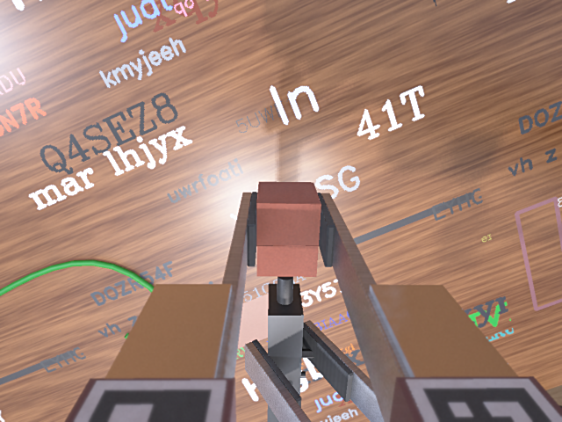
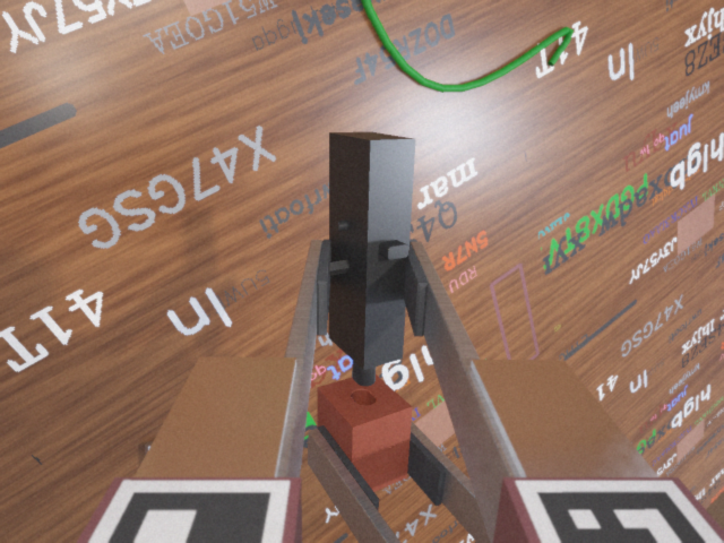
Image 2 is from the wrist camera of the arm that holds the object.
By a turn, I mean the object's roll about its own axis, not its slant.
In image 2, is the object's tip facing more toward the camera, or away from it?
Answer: away
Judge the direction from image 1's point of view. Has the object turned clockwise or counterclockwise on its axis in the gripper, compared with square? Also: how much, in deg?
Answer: clockwise, 28.8 degrees
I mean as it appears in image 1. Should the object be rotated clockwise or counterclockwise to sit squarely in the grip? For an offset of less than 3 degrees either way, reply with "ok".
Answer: counterclockwise
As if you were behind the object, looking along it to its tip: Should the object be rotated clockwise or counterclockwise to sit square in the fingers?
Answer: clockwise
